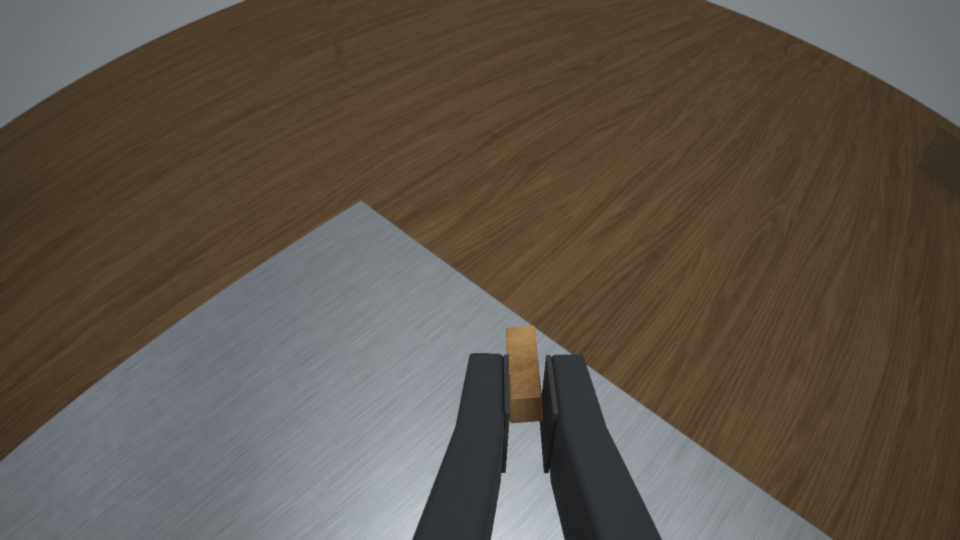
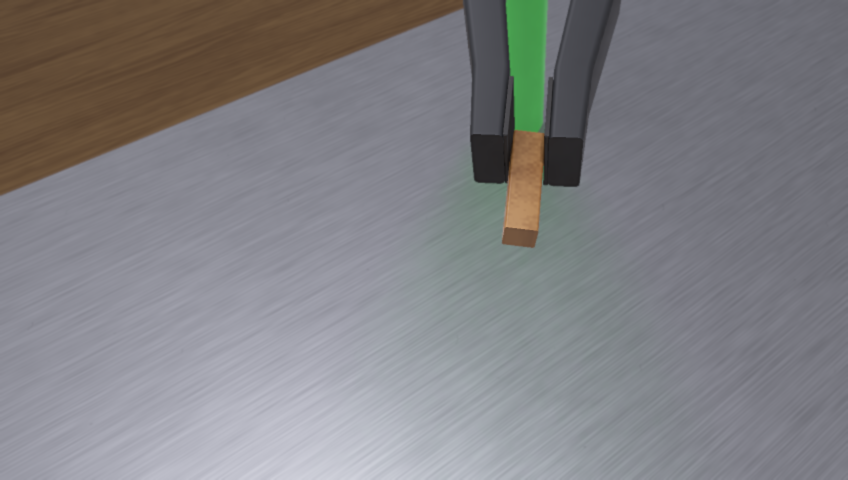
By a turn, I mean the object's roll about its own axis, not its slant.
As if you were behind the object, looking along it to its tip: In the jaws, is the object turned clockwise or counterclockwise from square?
Counterclockwise
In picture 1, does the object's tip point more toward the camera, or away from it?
Away
